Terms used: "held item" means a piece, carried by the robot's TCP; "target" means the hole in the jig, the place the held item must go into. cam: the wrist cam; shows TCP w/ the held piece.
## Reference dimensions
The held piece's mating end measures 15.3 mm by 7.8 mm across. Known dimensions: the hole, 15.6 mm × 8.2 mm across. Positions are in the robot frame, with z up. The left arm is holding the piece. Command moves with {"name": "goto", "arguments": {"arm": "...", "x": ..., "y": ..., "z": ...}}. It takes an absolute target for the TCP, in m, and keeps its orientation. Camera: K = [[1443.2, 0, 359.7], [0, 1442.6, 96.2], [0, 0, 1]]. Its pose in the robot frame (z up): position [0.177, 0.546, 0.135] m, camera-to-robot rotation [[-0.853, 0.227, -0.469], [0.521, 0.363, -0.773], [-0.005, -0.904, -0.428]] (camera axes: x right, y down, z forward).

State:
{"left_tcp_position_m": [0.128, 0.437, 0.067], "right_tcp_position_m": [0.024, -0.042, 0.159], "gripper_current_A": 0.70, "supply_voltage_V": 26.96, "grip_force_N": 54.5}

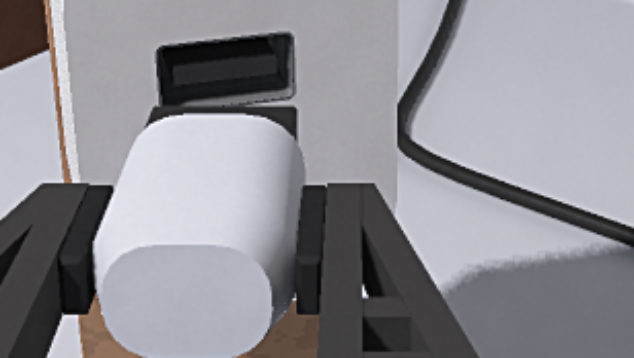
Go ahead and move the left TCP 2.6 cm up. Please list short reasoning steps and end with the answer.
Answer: Now at [0.128, 0.437, 0.067]
Move by [0.000, 0.000, 0.026]
x: 0.128 + 0.000 = 0.128
y: 0.437 + 0.000 = 0.437
z: 0.067 + 0.026 = 0.093
Final answer: {"name": "goto", "arguments": {"arm": "left", "x": 0.128, "y": 0.437, "z": 0.093}}
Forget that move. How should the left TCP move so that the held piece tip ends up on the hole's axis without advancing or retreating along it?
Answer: {"name": "goto", "arguments": {"arm": "left", "x": 0.125, "y": 0.438, "z": 0.067}}
